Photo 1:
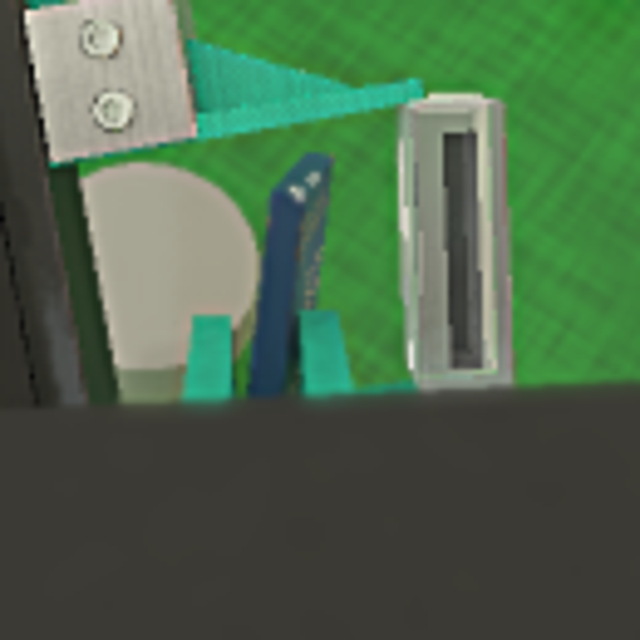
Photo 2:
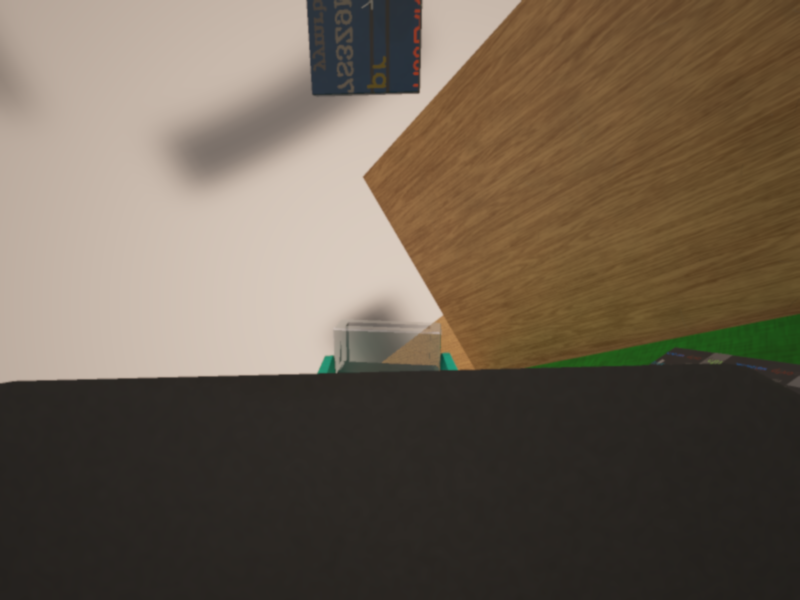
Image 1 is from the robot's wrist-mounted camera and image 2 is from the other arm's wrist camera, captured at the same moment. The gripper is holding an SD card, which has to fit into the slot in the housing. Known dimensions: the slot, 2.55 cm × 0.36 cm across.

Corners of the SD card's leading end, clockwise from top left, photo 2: [312, 95], [417, 91], [420, 93], [316, 96]
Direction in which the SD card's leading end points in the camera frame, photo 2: [-0.02, 0.94, 0.33]
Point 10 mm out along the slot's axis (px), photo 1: [474, 261]
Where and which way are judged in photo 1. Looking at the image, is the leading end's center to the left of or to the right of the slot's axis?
Left
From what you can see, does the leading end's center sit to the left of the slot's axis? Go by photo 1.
Yes
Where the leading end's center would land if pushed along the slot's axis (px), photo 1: [287, 234]
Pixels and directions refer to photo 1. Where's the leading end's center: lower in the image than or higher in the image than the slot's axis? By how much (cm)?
0.19 cm higher
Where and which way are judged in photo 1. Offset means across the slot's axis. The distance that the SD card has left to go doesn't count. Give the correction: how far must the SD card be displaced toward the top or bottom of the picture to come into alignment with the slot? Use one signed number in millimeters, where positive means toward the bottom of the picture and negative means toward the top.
+1.9 mm
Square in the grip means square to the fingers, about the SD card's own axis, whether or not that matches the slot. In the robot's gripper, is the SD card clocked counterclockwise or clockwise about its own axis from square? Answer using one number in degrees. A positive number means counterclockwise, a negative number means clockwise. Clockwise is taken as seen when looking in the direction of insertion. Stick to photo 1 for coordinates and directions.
-9
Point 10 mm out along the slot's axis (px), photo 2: [388, 293]
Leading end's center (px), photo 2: [364, 94]
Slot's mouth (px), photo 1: [463, 251]
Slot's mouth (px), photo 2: [388, 325]
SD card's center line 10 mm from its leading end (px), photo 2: [363, 40]
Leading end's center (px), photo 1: [301, 312]
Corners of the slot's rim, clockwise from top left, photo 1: [442, 132], [476, 131], [484, 368], [450, 370]
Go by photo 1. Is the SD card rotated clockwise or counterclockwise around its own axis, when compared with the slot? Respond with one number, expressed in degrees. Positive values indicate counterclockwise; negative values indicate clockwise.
-9
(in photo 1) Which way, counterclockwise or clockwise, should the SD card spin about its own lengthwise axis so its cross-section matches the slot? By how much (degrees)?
9° counterclockwise
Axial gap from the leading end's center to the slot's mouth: 5.82 cm
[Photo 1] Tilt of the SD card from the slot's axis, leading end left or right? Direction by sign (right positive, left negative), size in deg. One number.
5
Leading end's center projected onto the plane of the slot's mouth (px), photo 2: [368, 347]
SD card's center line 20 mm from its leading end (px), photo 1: [280, 362]
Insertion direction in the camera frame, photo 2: [-0.01, 0.97, 0.24]
